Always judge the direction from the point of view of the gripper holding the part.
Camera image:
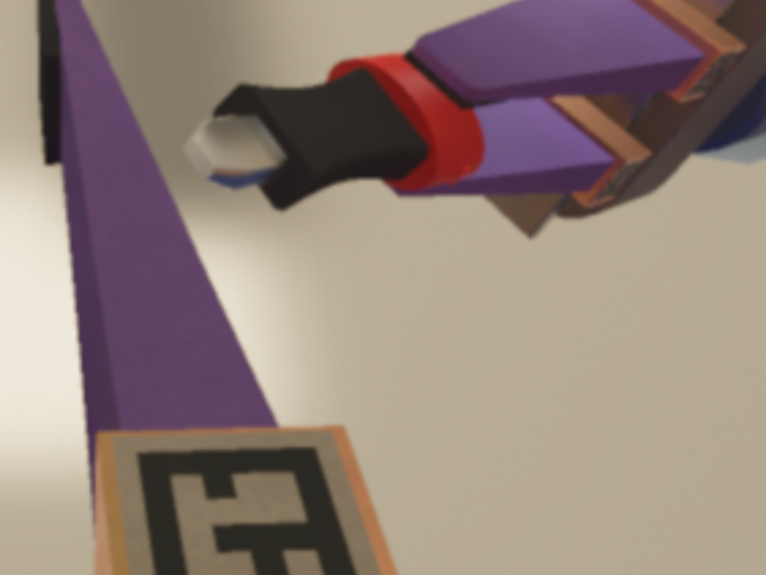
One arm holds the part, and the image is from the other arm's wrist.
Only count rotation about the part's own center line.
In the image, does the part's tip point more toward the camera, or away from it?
toward

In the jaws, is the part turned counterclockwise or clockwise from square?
counterclockwise
